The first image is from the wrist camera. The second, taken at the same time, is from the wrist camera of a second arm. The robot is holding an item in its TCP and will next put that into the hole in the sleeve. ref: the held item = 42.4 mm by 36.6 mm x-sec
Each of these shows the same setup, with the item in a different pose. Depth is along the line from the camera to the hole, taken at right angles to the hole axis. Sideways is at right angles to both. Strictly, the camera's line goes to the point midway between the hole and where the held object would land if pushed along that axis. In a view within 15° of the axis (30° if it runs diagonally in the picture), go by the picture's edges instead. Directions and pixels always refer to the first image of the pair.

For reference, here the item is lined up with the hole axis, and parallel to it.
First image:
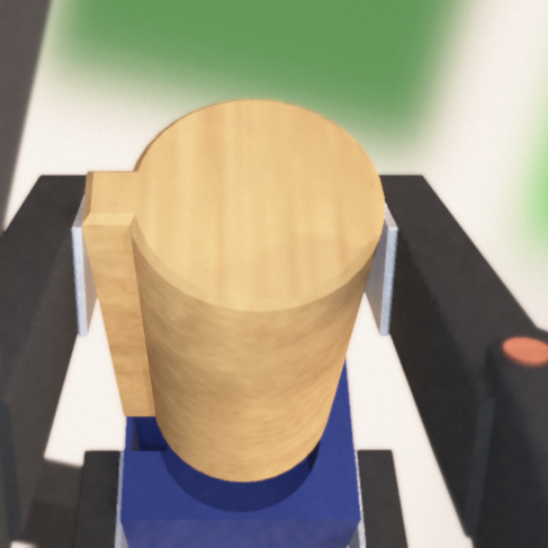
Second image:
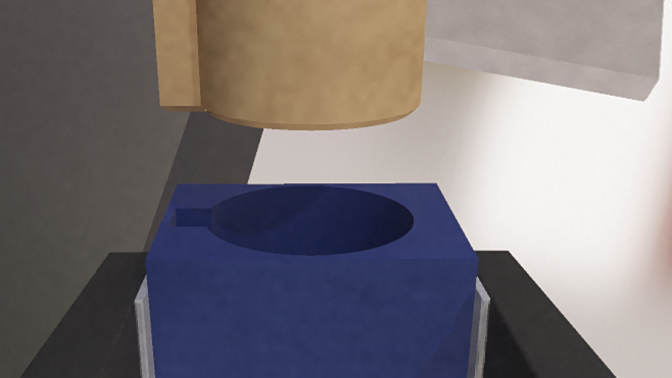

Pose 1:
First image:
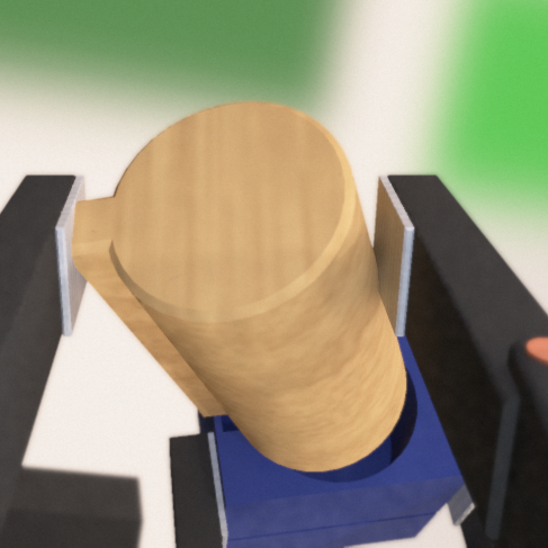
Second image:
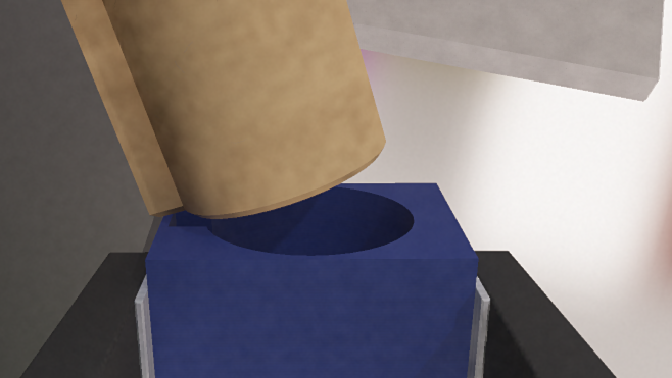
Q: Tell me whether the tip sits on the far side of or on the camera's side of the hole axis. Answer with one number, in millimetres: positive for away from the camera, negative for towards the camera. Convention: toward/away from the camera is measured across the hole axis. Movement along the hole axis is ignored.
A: -1.8
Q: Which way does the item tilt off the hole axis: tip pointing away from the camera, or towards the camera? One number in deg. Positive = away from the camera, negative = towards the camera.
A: 8
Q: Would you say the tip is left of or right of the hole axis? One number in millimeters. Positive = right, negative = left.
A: -3.7
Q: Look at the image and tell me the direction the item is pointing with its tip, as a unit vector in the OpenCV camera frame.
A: [0.27, 0.50, 0.82]

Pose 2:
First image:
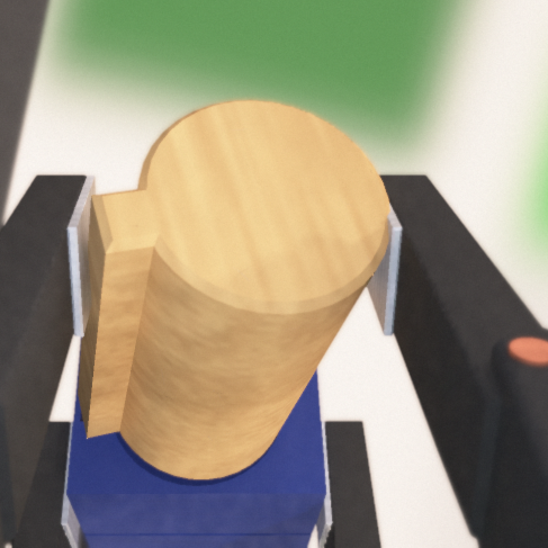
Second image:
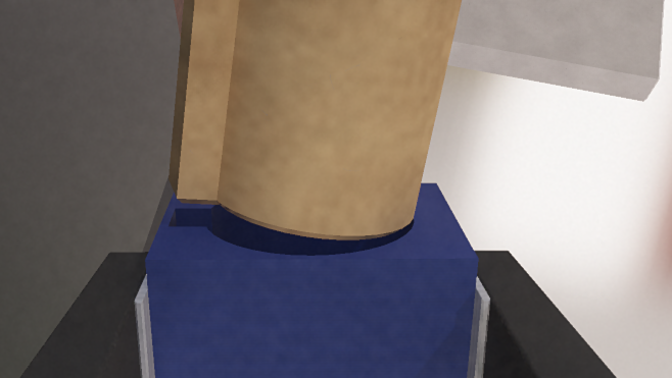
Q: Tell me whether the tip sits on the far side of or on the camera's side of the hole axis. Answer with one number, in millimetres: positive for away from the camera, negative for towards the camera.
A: 0.0
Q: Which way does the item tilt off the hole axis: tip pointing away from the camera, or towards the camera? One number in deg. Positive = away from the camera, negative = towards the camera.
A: 1
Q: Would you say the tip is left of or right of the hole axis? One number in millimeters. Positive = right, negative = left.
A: 0.0
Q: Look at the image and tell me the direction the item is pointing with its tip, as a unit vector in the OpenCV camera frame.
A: [-0.15, 0.54, 0.83]

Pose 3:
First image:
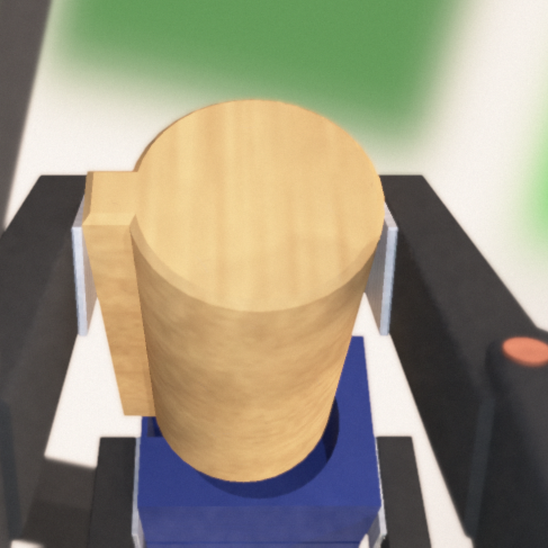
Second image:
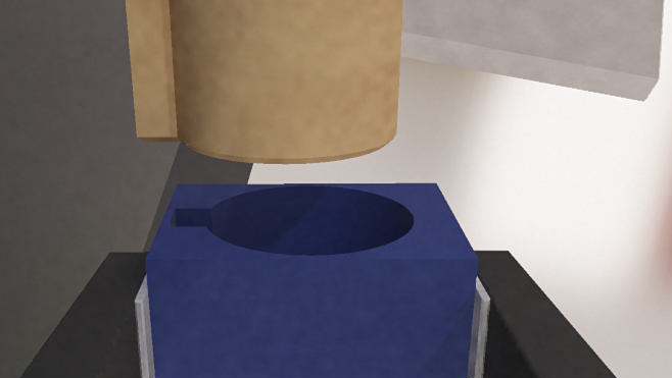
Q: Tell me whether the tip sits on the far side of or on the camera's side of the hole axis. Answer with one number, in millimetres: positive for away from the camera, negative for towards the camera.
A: -1.9
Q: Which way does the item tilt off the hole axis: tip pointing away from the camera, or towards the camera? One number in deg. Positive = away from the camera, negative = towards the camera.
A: 0
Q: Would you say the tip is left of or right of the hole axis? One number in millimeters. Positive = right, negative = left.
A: -3.7
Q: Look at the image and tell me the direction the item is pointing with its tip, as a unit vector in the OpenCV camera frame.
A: [0.00, 0.55, 0.83]

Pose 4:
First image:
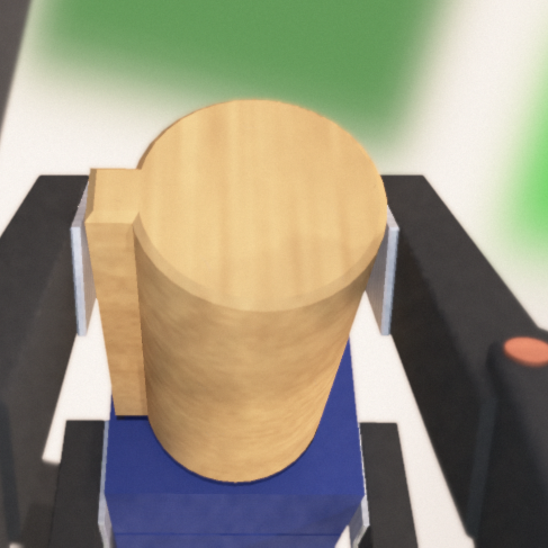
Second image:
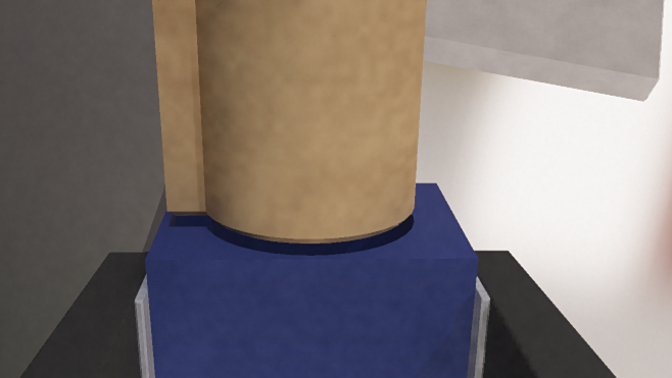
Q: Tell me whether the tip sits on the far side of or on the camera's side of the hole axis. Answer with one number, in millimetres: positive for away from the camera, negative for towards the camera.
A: -0.1
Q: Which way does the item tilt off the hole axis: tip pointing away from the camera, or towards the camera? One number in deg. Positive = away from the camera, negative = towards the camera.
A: 0
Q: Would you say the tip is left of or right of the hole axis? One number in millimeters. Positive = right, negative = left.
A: -0.1
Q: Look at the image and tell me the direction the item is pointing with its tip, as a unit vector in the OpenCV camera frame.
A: [-0.03, 0.55, 0.83]

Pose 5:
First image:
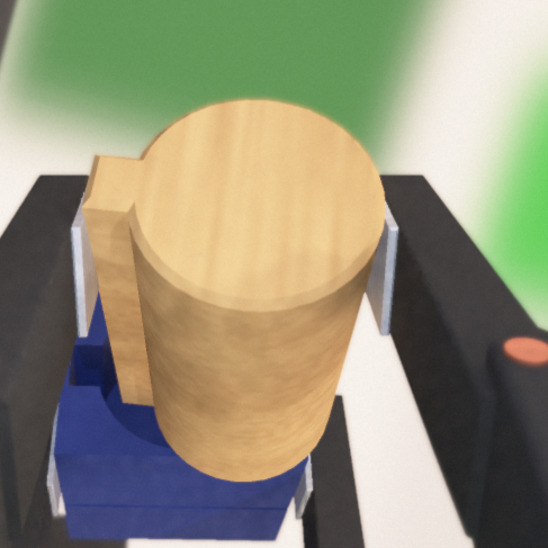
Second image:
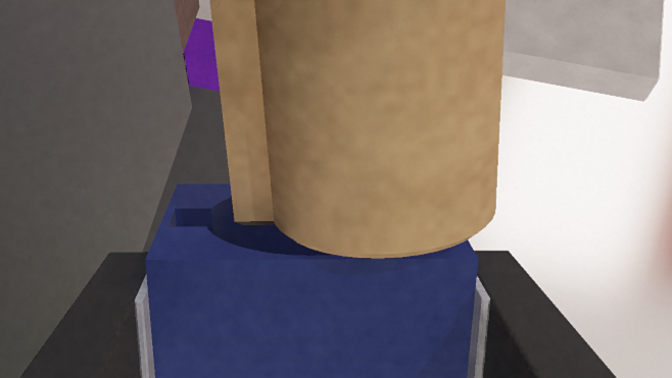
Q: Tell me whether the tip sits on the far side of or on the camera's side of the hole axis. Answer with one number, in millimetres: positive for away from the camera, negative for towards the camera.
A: -6.1
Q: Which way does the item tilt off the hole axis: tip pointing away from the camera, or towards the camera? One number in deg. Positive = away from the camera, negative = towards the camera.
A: 3
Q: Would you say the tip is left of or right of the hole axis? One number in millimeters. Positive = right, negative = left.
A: 13.0
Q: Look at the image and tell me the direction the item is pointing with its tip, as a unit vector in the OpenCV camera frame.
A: [0.00, 0.55, 0.83]
